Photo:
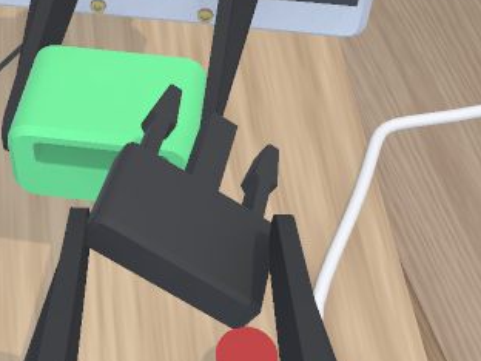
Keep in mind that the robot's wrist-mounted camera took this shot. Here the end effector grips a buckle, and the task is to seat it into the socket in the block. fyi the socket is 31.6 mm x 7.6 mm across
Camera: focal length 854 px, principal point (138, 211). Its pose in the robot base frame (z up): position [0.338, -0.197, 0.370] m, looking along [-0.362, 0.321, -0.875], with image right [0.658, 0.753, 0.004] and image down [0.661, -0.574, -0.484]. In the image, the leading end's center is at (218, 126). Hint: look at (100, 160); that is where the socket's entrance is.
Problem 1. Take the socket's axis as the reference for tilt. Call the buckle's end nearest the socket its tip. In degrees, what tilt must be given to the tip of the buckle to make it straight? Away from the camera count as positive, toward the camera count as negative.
-5°

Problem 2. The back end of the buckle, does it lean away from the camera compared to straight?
No

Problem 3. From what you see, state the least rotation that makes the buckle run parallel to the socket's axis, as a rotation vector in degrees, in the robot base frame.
[3, 4, 6]

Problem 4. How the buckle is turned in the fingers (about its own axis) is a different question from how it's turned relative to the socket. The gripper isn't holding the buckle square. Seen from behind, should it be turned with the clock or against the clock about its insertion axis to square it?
It should be turned against the clock.

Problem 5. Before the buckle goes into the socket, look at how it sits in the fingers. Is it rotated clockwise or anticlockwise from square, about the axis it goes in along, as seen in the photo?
It's rotated clockwise from square.

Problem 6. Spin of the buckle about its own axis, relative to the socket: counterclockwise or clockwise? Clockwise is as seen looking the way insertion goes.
Clockwise

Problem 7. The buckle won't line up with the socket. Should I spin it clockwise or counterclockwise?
Spin it 27° counterclockwise.

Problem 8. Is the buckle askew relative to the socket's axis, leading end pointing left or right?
Right

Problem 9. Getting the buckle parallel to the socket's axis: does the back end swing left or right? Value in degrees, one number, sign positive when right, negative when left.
7

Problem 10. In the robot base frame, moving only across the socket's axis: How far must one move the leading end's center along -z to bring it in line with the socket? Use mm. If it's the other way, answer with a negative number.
17.4

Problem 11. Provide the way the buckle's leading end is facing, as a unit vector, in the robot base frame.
[-0.52, 0.80, -0.28]

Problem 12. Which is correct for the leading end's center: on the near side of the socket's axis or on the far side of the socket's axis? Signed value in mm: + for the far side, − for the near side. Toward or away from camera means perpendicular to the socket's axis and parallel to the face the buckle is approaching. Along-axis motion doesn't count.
-19.9

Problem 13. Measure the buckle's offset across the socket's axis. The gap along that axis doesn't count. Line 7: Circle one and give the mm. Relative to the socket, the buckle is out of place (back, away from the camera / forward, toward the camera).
Forward, toward the camera, 19.9 mm
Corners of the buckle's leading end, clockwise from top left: (170, 83), (280, 150), (264, 167), (156, 102)
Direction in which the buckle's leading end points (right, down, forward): [0.26, -0.67, 0.69]
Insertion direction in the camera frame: [0.15, -0.75, 0.64]
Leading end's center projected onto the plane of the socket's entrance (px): (219, 119)
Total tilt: 8°
